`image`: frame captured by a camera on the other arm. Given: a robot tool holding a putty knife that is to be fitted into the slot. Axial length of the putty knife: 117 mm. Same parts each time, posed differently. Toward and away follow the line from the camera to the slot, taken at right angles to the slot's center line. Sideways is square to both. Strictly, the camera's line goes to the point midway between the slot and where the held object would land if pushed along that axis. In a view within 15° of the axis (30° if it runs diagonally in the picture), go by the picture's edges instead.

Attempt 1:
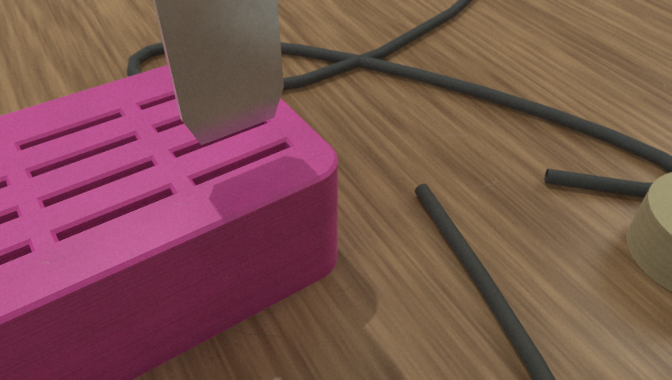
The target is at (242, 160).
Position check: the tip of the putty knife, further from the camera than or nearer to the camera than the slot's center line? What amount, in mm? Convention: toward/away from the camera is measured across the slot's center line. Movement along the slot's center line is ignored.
0.0 mm
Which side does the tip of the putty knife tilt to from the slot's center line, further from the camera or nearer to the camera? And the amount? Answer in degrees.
0°
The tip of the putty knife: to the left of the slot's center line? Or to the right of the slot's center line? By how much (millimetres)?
0.0 mm
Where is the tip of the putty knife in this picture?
(238, 130)
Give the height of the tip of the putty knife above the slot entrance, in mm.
9.4 mm

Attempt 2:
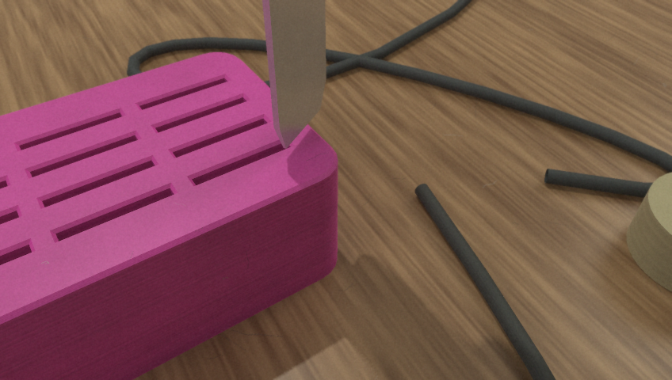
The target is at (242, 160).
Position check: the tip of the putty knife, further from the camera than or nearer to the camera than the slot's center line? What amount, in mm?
Further, 8.0 mm
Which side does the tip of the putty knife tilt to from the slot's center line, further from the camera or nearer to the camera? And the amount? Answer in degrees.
Nearer, 2°
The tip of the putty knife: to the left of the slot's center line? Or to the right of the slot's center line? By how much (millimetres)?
Right, 15.8 mm
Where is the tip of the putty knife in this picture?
(302, 127)
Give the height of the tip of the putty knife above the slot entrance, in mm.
2.4 mm

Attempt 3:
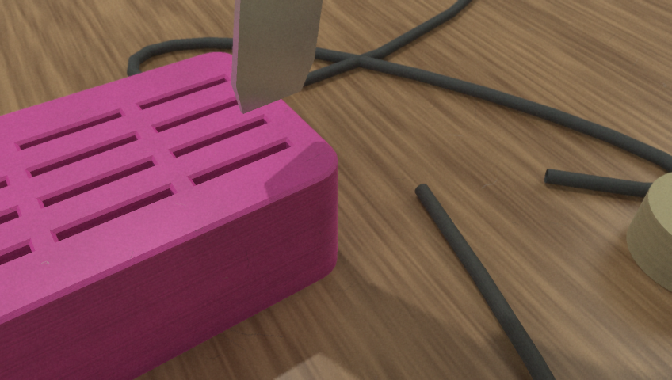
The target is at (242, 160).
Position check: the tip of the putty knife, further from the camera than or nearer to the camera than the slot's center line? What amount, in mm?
Further, 3.6 mm
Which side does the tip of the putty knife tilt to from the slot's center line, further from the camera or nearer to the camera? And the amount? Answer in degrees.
Nearer, 4°
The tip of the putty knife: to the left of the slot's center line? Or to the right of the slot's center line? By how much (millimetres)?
Right, 8.8 mm
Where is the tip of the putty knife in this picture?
(272, 101)
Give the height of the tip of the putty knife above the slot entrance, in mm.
14.2 mm

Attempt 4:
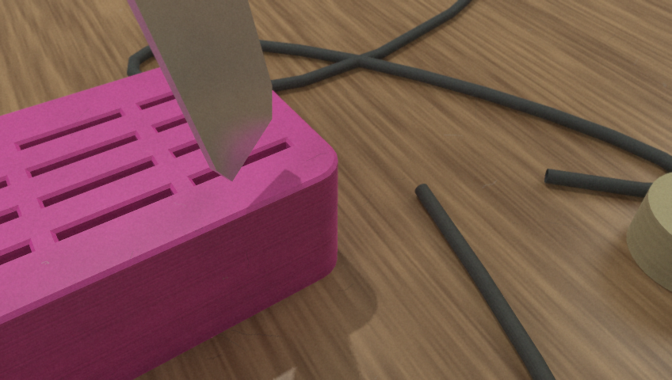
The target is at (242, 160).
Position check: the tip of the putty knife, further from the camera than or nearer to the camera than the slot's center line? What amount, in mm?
Nearer, 7.7 mm
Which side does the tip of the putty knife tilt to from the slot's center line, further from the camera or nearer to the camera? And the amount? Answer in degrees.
Further, 10°
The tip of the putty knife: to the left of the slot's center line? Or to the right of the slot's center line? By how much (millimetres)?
Right, 2.4 mm
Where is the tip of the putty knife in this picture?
(251, 148)
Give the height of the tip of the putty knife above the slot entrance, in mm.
9.5 mm

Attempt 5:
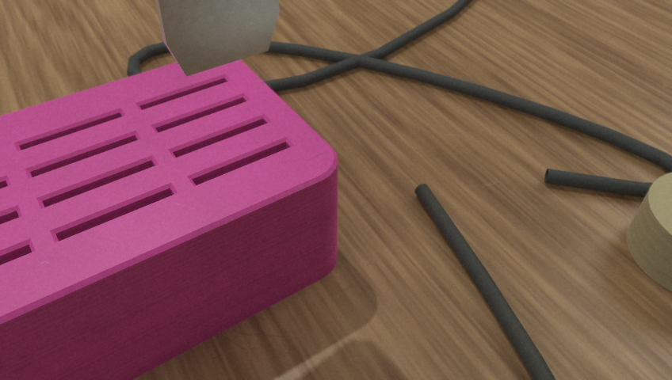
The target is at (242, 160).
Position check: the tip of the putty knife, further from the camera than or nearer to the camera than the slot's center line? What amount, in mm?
Nearer, 3.5 mm
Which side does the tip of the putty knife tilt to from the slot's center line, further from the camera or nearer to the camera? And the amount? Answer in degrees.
Nearer, 2°
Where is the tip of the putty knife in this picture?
(228, 62)
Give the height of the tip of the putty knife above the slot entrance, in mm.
29.7 mm

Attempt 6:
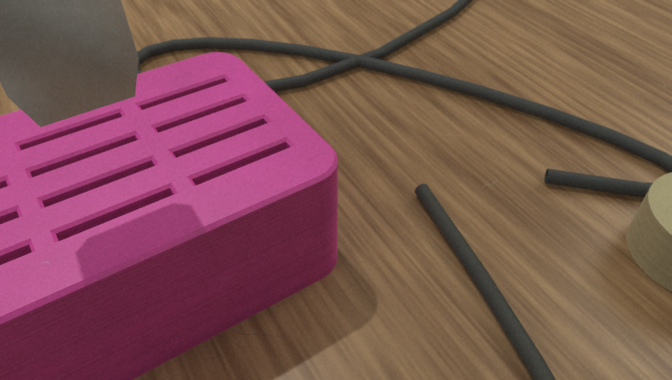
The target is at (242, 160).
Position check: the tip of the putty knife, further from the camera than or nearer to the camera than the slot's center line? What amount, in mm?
Nearer, 0.7 mm
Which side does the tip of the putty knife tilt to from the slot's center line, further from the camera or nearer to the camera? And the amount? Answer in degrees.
Nearer, 6°
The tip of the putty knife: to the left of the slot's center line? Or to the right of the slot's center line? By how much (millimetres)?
Left, 29.6 mm
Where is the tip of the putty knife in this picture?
(89, 110)
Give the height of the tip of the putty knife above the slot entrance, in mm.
22.8 mm

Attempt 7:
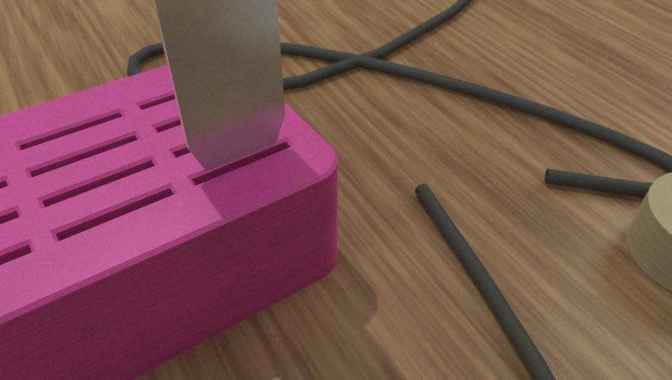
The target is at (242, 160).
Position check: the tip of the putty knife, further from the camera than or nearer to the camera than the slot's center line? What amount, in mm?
Further, 0.2 mm
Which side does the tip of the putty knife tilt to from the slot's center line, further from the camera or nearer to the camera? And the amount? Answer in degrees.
0°
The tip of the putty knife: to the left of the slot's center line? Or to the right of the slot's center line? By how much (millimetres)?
Left, 0.1 mm
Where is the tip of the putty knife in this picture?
(241, 156)
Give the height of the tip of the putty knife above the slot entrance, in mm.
1.2 mm

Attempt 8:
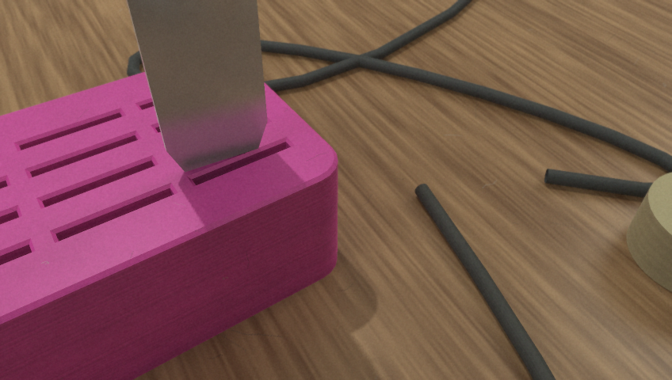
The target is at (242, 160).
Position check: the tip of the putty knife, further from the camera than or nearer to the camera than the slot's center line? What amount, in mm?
Further, 1.4 mm
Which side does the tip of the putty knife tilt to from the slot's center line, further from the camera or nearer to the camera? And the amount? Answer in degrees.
Further, 1°
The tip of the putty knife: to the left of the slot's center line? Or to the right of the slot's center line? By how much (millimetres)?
Left, 4.9 mm
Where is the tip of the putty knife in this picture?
(222, 159)
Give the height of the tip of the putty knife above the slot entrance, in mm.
0.2 mm
